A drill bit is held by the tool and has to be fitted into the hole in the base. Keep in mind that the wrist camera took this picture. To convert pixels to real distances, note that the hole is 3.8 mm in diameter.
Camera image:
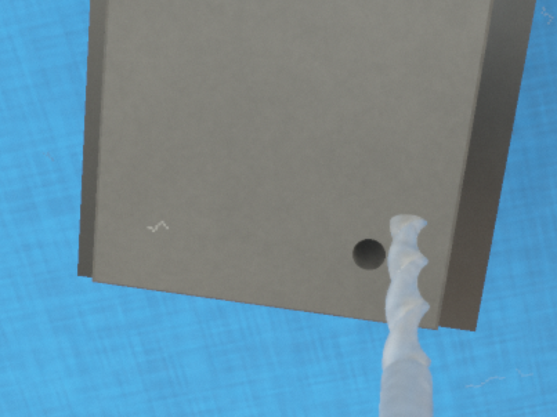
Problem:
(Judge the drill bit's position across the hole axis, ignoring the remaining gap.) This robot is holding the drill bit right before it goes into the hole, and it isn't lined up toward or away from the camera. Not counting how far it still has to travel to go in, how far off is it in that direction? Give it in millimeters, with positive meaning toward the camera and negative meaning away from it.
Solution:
+10.1 mm
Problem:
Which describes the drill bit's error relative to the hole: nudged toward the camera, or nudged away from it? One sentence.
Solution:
It's nudged toward the camera.
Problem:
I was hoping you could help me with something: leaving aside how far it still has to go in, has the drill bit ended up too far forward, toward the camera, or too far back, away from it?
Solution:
forward
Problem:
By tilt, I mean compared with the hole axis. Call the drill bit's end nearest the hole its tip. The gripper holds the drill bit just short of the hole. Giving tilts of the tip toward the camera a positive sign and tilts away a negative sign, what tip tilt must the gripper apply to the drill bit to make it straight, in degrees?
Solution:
-2°
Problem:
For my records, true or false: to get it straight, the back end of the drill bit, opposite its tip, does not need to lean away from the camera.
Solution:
True
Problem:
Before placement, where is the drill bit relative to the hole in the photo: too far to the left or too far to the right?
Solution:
It's too far to the right.
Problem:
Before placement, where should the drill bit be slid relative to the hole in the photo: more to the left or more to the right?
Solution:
It should be slid more to the left.
